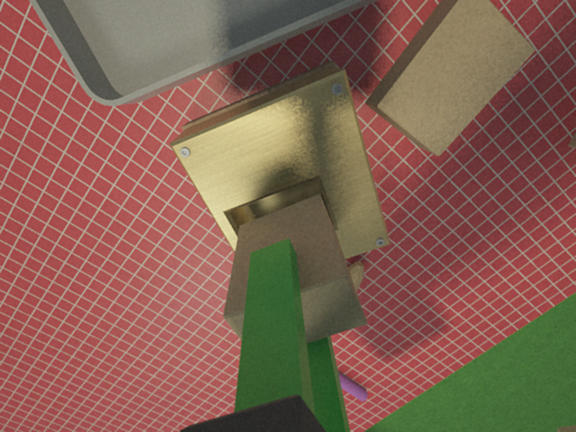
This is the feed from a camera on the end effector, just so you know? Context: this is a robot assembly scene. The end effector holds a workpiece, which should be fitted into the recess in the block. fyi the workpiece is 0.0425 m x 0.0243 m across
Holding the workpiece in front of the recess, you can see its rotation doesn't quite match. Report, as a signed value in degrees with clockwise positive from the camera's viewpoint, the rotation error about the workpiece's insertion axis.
-2 degrees
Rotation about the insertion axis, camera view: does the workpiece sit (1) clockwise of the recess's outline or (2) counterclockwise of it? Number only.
2
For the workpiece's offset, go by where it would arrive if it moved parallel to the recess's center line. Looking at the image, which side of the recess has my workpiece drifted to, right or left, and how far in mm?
Right, 2.8 mm
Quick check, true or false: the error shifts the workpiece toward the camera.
False
